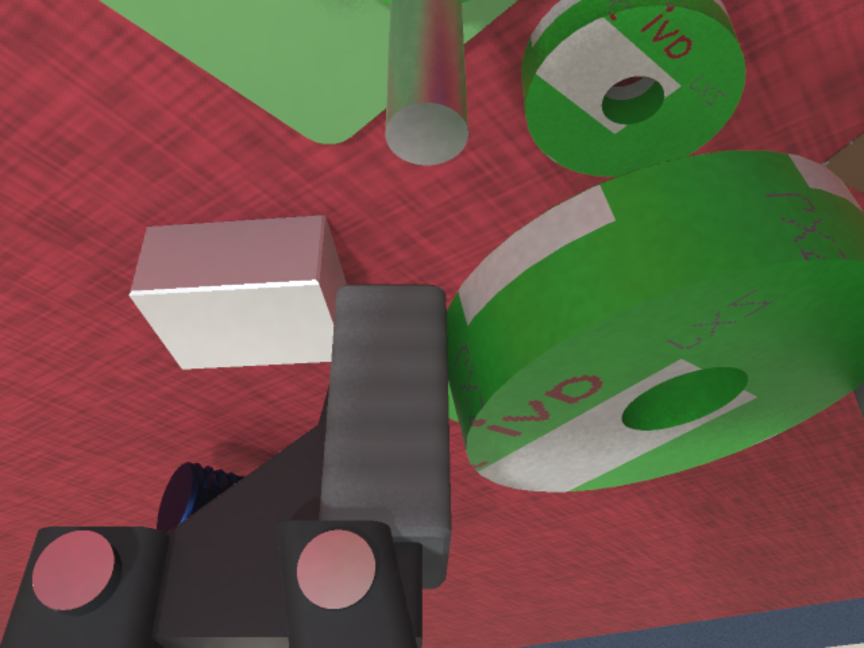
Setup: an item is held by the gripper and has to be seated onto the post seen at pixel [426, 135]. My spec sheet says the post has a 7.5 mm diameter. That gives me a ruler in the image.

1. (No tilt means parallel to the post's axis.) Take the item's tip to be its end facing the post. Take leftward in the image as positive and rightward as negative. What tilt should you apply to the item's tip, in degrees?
-11°
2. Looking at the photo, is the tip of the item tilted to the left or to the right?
To the left.
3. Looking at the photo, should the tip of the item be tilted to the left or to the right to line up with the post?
To the right.
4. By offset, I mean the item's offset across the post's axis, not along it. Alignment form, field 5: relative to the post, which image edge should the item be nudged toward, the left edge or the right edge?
Left edge
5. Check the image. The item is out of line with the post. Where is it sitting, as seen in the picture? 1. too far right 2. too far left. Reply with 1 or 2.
1
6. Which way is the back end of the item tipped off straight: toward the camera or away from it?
The back end is tipped away from the camera.
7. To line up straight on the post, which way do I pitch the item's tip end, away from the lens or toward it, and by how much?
Away from the lens, 3°
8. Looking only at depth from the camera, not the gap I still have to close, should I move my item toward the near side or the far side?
Toward the near side.
